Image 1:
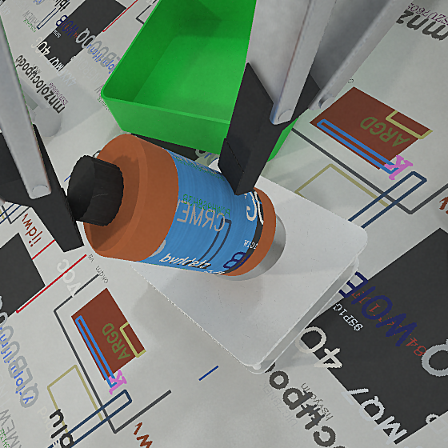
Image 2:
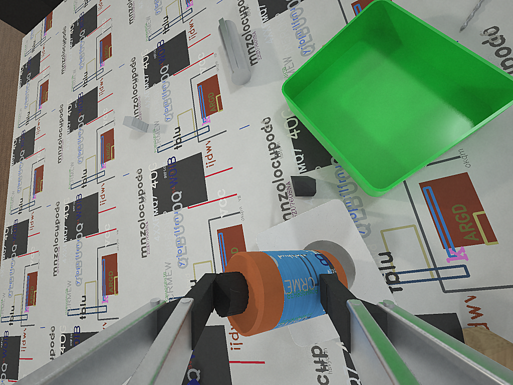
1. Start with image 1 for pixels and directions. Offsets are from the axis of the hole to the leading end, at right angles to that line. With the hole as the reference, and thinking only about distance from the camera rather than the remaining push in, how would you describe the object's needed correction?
Further from the camera
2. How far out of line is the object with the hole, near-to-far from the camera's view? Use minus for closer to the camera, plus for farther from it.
-5.5 mm
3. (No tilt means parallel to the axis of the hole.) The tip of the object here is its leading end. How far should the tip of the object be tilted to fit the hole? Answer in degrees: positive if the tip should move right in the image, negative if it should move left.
-32°
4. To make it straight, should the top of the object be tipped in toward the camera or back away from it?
It should be tipped 4 degrees back away from the camera.
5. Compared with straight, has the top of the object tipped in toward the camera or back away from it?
It has tipped 4 degrees in toward the camera.
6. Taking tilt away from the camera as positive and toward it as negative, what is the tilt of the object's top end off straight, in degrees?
-4°
